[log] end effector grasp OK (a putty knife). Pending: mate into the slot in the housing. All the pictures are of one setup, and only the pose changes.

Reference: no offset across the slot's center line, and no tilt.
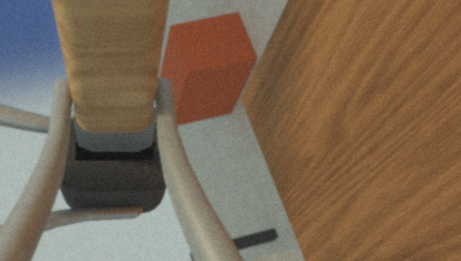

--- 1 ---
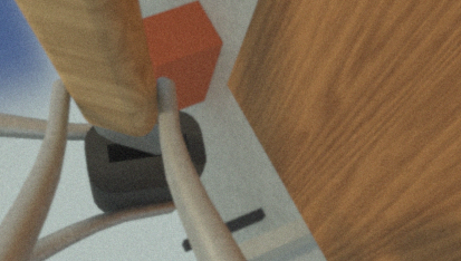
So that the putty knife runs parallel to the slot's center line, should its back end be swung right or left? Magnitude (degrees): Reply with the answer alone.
right, 7°
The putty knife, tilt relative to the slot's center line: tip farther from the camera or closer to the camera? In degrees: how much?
farther, 2°
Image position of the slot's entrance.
[148, 148]
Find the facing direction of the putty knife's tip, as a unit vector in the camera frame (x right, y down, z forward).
[0.13, 0.32, 0.94]
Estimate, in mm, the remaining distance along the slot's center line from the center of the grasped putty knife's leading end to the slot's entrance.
1.0 mm

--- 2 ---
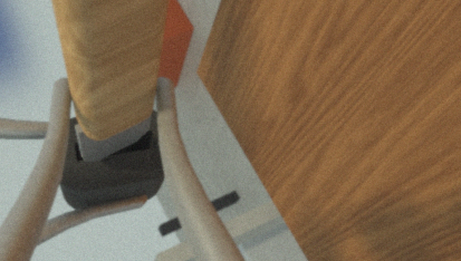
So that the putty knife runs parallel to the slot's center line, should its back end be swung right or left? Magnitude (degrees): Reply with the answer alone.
right, 2°
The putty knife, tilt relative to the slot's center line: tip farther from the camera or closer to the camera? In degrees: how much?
closer, 1°
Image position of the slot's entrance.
[115, 145]
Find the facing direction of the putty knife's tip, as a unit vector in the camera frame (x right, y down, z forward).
[0.00, 0.34, 0.94]
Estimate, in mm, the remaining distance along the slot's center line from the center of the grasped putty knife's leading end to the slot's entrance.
2.0 mm

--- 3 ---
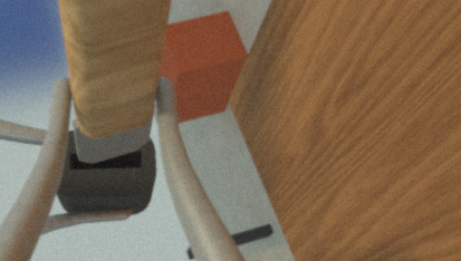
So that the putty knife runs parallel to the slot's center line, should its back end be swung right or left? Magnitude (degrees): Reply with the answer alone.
left, 1°
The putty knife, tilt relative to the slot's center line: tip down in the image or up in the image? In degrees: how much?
down, 2°
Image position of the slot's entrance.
[105, 160]
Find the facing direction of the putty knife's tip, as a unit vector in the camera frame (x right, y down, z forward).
[-0.01, 0.38, 0.93]
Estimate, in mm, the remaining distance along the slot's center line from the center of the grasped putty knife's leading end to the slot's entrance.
24.2 mm

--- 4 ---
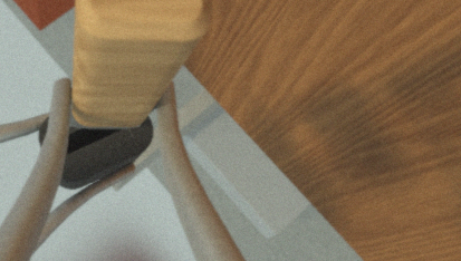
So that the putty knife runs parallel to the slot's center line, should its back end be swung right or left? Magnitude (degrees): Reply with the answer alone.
0°
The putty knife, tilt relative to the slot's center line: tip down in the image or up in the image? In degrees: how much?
0°
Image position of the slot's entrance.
[98, 130]
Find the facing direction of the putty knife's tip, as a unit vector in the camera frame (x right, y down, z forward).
[-0.08, 0.19, 0.98]
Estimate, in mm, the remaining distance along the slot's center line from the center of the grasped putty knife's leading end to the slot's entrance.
Hard to tell when looking along the axis: roughly 0 to 19 mm. A look from the side would help.

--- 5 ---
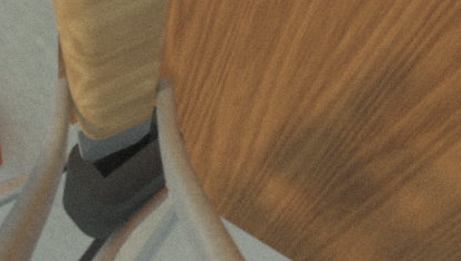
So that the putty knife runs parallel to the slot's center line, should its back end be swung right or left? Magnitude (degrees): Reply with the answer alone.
right, 5°
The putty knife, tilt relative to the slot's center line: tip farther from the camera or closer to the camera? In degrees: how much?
farther, 9°
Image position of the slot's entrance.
[128, 148]
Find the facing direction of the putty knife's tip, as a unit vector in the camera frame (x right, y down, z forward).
[0.00, 0.34, 0.94]
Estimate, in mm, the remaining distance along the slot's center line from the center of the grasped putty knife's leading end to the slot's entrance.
2.3 mm

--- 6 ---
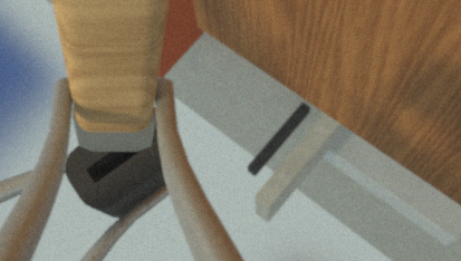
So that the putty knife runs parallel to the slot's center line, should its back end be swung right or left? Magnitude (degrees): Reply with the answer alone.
left, 10°
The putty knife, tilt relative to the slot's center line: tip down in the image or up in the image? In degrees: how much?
down, 5°
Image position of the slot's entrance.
[120, 155]
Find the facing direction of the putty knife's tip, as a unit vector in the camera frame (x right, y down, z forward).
[0.00, 0.34, 0.94]
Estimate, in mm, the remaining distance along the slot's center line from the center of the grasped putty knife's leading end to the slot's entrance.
Hard to tell when looking along the axis: roughly 6 to 28 mm. A look from the side would help.

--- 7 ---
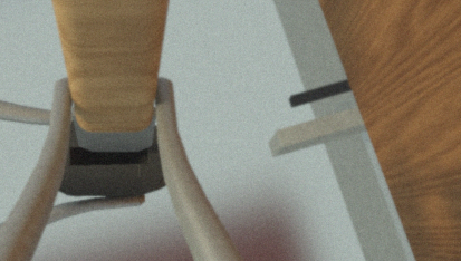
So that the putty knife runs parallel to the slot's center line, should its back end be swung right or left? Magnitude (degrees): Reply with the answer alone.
left, 9°
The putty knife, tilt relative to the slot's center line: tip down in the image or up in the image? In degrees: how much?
down, 15°
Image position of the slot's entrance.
[108, 155]
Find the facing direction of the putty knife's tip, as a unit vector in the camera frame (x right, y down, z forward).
[0.00, 0.34, 0.94]
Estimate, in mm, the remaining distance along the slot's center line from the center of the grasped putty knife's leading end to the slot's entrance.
Hard to tell when looking along the axis: roughly 0 to 11 mm. A look from the side would help.
